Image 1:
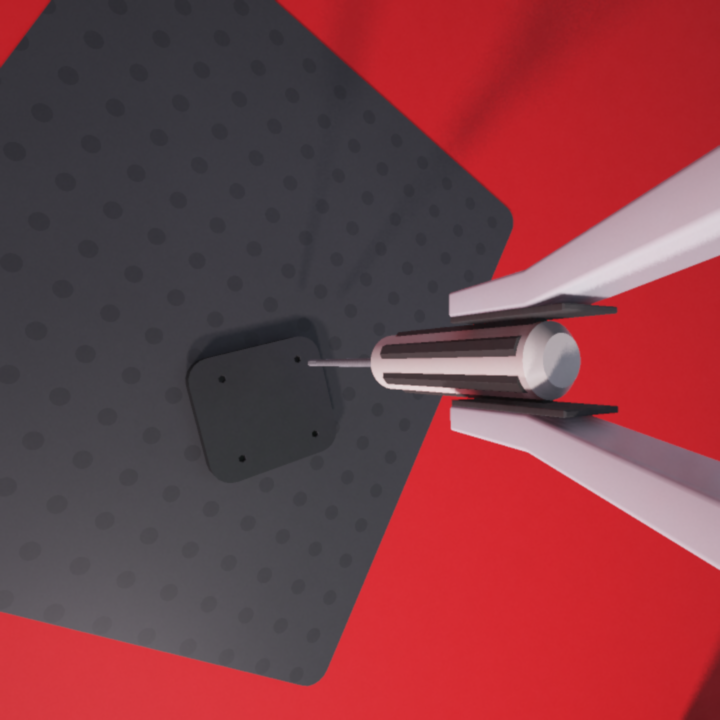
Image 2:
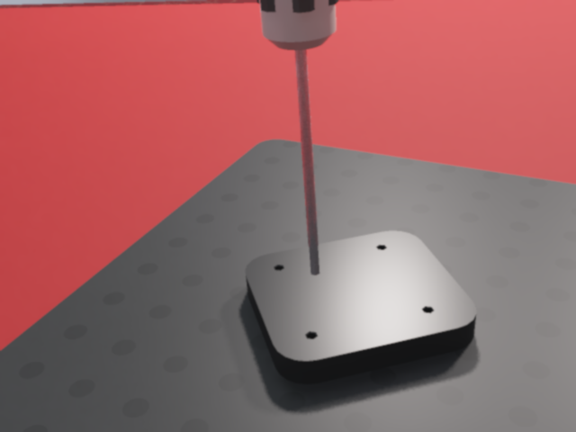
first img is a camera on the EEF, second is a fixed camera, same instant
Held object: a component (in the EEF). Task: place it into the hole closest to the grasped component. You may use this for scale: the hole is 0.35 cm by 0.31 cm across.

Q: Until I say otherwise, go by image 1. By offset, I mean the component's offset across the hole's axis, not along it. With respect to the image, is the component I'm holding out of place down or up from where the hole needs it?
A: down
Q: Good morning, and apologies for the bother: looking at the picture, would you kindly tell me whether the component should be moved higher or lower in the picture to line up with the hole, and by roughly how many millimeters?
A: Higher, by 1.8 mm
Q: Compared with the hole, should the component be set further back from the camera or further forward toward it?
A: Further back
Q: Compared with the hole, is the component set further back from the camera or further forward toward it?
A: Further forward
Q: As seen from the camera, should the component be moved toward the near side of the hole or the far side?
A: far
